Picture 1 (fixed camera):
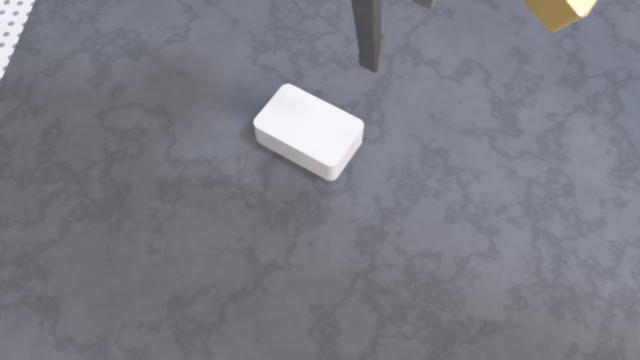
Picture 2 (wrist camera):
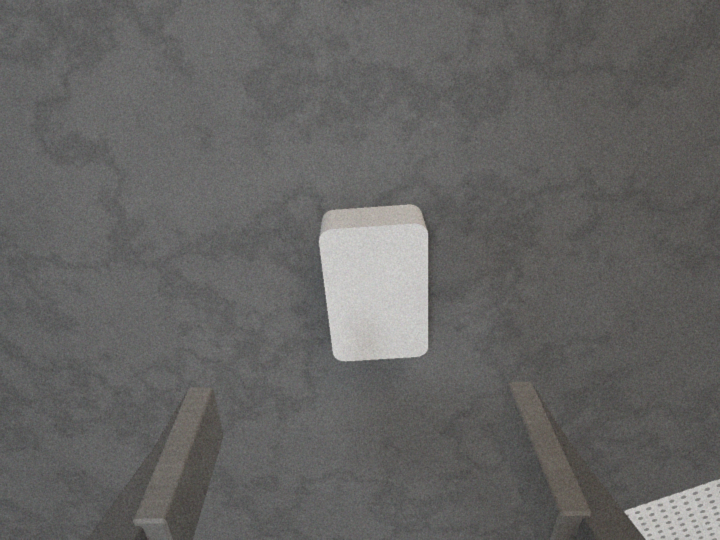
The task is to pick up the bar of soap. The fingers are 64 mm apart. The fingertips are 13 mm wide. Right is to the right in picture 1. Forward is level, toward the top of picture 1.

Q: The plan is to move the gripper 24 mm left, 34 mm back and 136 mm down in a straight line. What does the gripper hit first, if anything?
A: Nothing
